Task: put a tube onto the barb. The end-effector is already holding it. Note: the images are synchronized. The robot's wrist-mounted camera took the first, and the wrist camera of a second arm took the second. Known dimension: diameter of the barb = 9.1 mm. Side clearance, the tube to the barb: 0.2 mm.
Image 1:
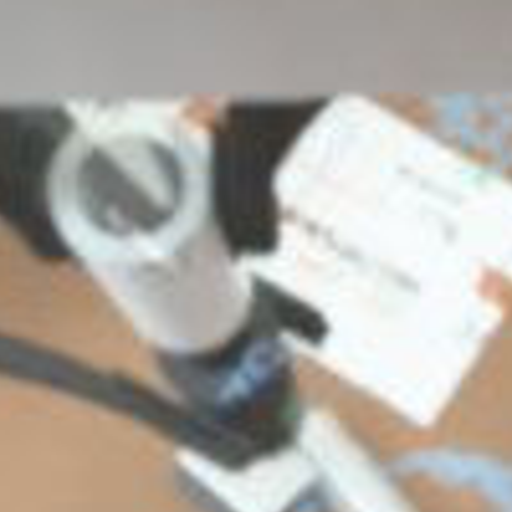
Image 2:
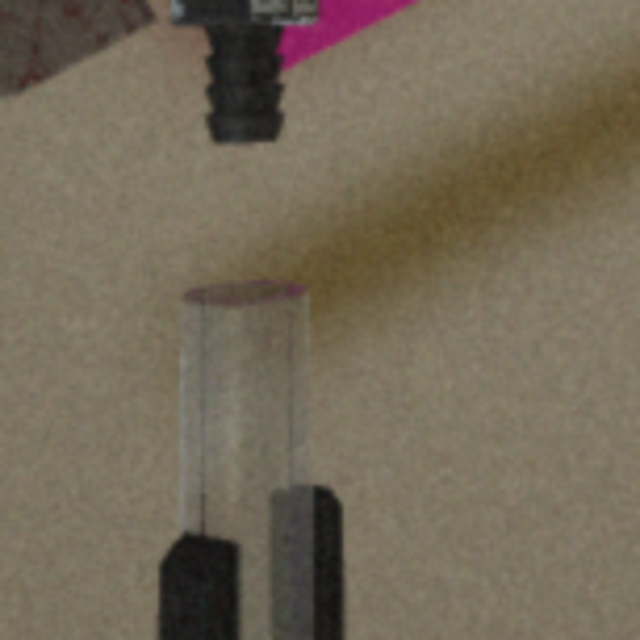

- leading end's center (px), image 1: (189,291)
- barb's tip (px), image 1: (204,319)
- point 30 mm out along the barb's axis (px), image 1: (173,263)
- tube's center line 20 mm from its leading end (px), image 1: (165,249)
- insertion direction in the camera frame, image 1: [-0.05, 0.23, 0.97]
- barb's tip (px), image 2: (245,141)
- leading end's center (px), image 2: (245,291)
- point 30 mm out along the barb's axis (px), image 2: (246,423)
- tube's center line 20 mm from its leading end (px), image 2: (246,483)
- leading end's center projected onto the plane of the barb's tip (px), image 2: (245,141)
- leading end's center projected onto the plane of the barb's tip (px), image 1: (204,319)
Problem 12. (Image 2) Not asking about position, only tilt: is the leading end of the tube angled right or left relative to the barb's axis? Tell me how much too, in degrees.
0 deg
